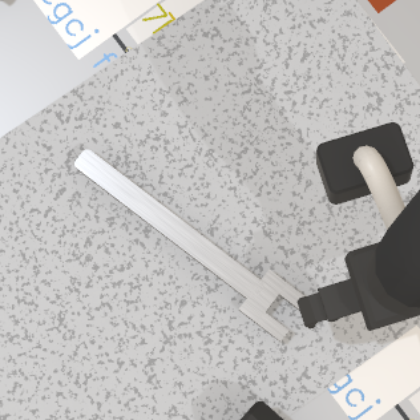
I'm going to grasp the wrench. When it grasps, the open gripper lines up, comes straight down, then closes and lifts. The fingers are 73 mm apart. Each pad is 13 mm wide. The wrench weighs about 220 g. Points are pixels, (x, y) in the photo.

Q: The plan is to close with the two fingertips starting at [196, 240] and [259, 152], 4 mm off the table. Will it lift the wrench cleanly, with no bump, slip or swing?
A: No.
